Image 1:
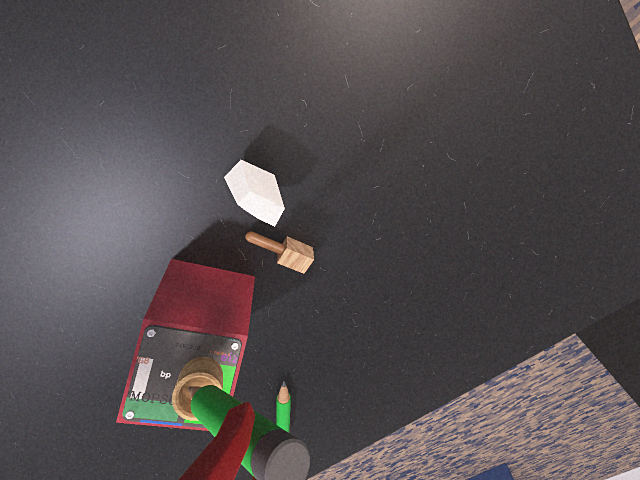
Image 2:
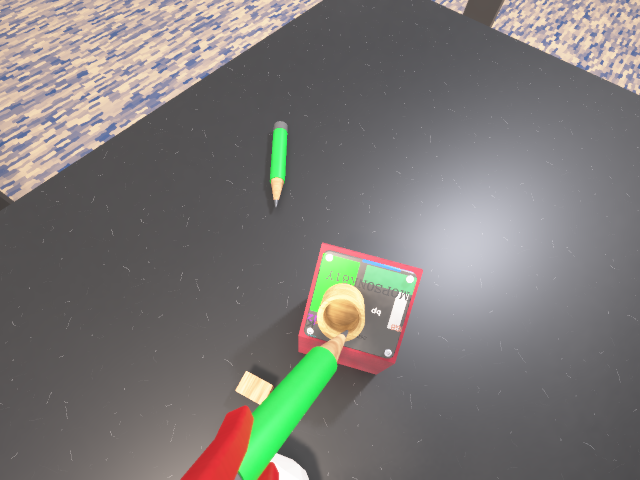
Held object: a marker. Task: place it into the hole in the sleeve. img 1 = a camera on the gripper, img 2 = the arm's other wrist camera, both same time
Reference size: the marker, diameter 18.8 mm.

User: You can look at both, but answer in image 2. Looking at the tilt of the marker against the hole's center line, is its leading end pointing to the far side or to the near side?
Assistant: near side
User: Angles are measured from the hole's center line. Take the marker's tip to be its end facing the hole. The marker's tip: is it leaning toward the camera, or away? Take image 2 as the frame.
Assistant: toward
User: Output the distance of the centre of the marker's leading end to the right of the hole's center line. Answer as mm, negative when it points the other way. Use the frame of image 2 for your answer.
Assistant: 5.2
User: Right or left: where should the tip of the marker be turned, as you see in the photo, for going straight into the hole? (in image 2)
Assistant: left
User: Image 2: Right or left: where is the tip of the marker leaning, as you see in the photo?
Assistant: right
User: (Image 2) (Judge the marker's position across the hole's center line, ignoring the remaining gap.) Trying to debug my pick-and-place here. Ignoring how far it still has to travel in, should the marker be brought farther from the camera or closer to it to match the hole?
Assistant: Closer
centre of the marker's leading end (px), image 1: [189, 388]
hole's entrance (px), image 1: [197, 396]
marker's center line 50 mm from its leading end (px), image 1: [214, 407]
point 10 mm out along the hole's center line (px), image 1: [196, 403]
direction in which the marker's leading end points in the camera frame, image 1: [-0.58, 0.14, 0.80]
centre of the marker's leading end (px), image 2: [347, 331]
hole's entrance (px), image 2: [340, 318]
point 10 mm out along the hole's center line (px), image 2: [340, 324]
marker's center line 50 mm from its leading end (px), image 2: [312, 373]
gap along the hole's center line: 2.7 mm
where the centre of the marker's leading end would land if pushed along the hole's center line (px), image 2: [347, 329]
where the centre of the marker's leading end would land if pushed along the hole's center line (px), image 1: [190, 386]
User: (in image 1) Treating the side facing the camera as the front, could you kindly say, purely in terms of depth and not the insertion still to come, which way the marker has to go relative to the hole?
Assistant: Toward the back
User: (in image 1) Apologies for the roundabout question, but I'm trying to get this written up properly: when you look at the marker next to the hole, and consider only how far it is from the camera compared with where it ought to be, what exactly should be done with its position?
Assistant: Move it farther from the camera
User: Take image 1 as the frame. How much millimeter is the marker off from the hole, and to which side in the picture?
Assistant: 6.1 mm to the left
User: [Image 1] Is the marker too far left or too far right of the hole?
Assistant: left
